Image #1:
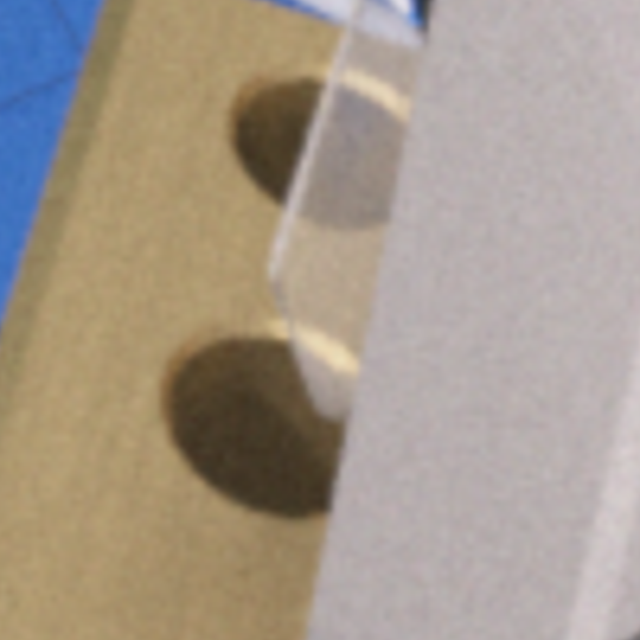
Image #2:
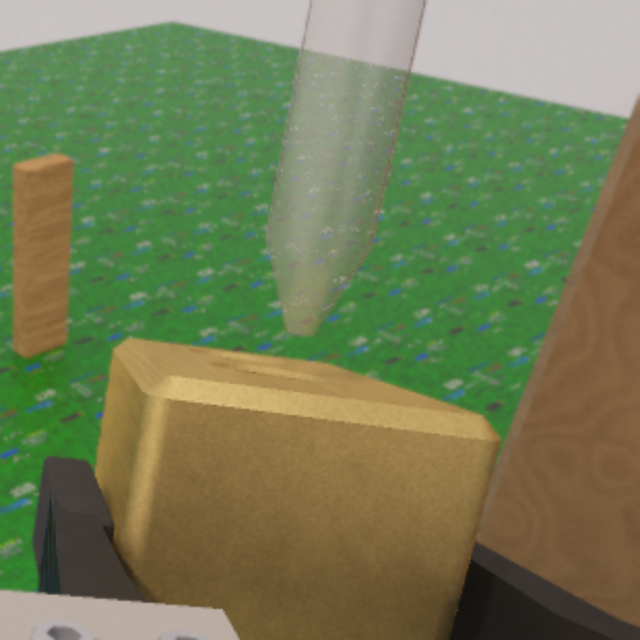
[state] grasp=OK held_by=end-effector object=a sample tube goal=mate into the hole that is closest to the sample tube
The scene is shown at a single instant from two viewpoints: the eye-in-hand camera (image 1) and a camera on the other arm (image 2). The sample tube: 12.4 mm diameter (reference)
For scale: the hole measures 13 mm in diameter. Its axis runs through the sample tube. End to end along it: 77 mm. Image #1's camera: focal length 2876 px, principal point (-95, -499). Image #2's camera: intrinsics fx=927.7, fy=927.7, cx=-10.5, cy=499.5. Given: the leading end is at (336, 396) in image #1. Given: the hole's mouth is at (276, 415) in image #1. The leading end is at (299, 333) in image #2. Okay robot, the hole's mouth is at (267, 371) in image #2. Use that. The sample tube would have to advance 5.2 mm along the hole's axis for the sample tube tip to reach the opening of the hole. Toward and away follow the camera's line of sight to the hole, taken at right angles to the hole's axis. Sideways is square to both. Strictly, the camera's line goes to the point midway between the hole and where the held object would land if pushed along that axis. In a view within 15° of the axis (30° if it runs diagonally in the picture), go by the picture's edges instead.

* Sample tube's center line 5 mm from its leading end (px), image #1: (354, 348)
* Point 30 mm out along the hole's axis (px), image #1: (400, 78)
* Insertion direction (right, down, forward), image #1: [-0.15, 0.80, 0.58]
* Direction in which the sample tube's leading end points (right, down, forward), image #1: [-0.11, 0.76, 0.64]
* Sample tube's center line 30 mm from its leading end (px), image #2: (352, 71)
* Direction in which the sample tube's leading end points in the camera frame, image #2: [-0.10, 0.94, 0.32]
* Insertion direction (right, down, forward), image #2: [-0.12, 0.96, 0.24]
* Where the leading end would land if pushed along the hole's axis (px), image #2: (291, 375)
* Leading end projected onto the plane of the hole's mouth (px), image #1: (316, 449)
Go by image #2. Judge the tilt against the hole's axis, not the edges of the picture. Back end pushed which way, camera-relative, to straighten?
Away from the camera.
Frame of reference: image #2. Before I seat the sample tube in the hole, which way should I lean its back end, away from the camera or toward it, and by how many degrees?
Away from the camera, by 5 degrees.
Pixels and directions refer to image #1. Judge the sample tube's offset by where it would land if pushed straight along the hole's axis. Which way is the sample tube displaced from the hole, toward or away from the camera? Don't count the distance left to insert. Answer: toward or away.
toward
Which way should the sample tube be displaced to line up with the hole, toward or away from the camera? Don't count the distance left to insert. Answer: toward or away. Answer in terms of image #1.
away
